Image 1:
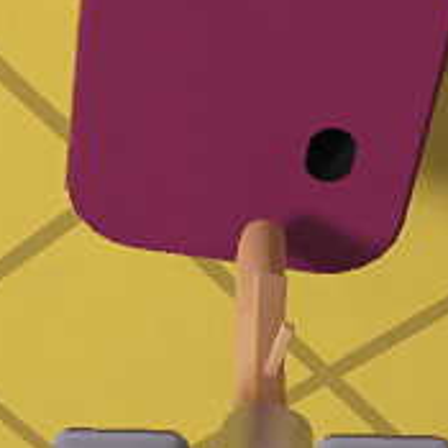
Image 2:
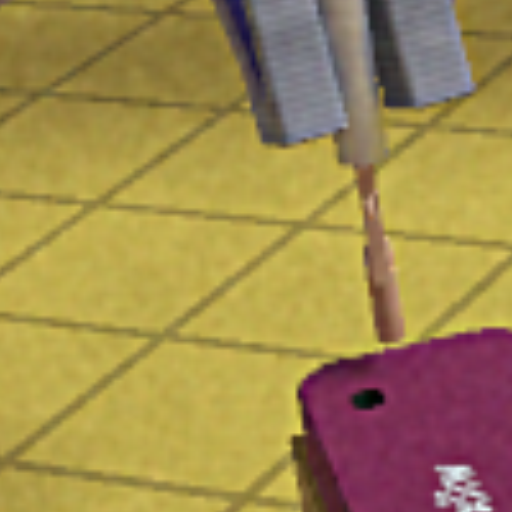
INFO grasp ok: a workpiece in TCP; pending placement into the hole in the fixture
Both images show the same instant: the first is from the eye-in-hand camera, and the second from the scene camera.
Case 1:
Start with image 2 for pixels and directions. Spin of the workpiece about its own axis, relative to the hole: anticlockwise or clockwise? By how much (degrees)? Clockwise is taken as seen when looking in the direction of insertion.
8° clockwise
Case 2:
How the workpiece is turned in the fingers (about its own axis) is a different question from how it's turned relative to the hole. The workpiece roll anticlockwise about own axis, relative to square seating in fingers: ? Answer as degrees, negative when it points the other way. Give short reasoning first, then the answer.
Across its tip, its midline runs from [376, 338] to [405, 333]
Square in the fingers, that would run from [377, 339] to [405, 331]
So it's rolled about 16° clockwise
Final answer: -16
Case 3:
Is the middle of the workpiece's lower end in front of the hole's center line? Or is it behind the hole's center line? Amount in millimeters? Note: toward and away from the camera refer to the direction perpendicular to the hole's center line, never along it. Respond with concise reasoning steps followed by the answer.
Image 2: tip at [391, 335], hole at [368, 399]
Image 1: tip at [261, 242], hole at [330, 155]
Let g be the gap along the axis, d the offset away from image 2's camera, and s the offset to the right in image 2
s ≈ 3.9 mm
In image 2 it looks 7.1 mm out along the axis: 0.9 g + 0.44 d = 7.1
In image 1 it looks 7.0 mm out along the axis: 0.54 g + 0.79 d - 0.29 s = 7.0
Solving: g = 4.3 mm, d = 7.4 mm
Final answer: 7.4 mm behind
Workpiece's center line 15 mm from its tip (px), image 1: [258, 363]
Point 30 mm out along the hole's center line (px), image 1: [345, 408]
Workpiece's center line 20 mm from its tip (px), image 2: [367, 184]
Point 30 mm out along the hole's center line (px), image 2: [330, 169]
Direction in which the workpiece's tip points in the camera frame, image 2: [0.12, 0.93, 0.34]
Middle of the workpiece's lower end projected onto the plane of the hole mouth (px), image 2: [396, 367]
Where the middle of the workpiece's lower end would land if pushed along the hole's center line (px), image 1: [262, 212]
